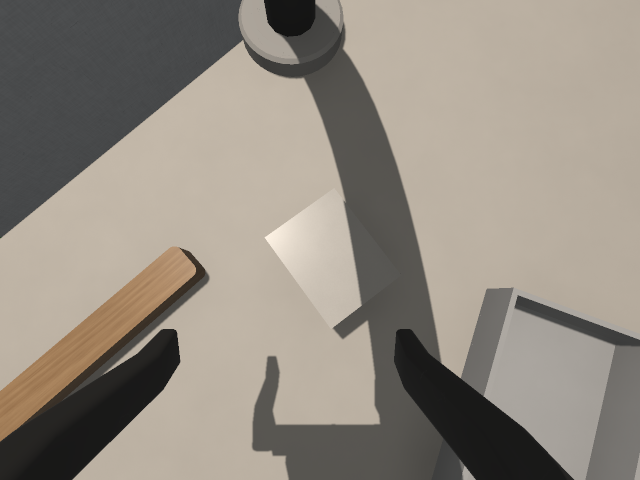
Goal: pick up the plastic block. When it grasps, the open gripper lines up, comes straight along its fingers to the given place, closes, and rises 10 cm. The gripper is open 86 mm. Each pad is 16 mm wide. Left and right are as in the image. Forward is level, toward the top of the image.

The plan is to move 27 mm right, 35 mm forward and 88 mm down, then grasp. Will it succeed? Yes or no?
Yes

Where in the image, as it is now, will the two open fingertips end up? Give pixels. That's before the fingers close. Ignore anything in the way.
[273, 272] and [402, 273]

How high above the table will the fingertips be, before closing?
52 mm

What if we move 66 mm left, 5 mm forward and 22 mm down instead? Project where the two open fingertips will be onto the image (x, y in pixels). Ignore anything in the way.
[52, 329] and [241, 329]

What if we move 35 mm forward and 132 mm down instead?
[245, 276] and [354, 277]
